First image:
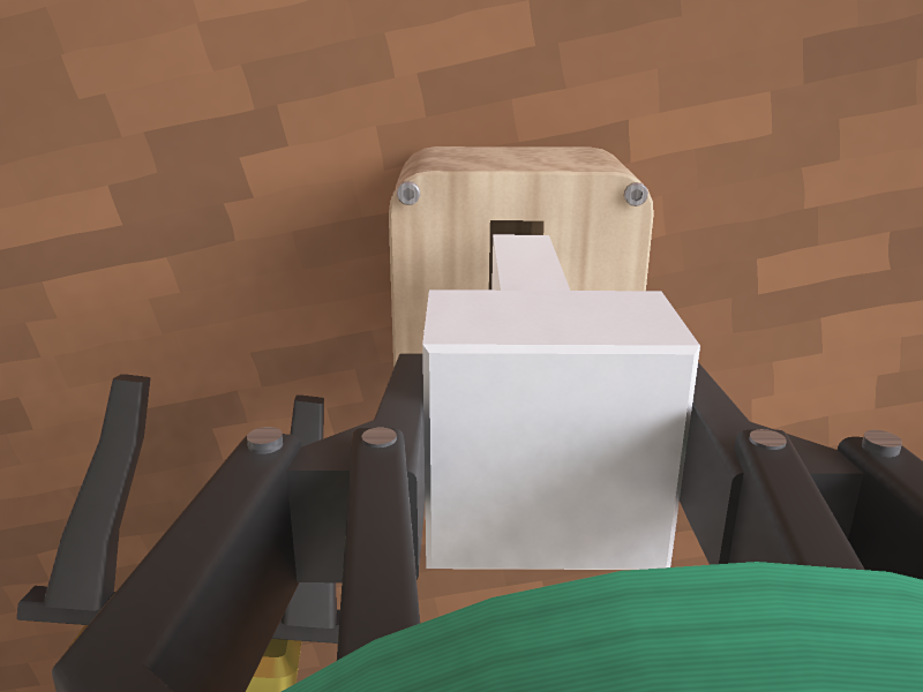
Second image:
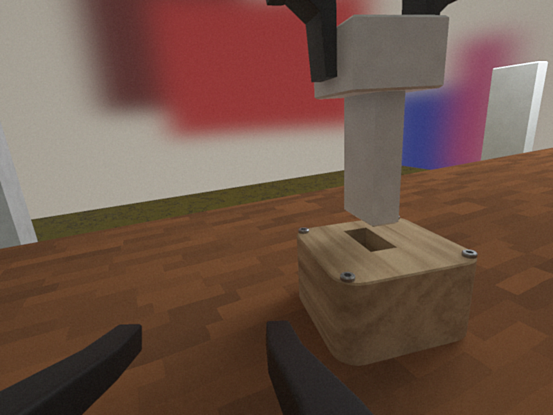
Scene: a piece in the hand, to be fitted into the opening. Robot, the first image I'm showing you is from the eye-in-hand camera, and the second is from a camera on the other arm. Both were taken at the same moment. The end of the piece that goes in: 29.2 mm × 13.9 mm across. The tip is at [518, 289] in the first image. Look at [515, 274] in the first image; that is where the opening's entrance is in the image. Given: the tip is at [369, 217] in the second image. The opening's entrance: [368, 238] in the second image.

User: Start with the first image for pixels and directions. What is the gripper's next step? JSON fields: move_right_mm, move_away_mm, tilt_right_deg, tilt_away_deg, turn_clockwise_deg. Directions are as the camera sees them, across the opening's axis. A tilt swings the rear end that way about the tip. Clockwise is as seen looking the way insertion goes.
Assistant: {"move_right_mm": -0.1, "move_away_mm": -0.1, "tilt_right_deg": 0, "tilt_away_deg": 0, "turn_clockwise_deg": 0}
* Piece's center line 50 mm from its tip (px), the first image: [535, 370]
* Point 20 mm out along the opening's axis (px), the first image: [520, 299]
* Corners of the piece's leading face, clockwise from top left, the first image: [497, 238], [543, 238], [538, 337], [495, 337]
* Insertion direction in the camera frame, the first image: [0.00, -0.39, 0.92]
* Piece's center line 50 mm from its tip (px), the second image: [371, 116]
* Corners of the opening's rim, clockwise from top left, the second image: [343, 231], [366, 227], [397, 247], [370, 252]
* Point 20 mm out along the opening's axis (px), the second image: [369, 202]
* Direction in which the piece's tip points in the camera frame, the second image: [0.06, 0.96, 0.28]
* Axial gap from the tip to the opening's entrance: 12.1 mm
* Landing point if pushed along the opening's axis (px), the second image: [368, 238]
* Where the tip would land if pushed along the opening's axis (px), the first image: [515, 274]
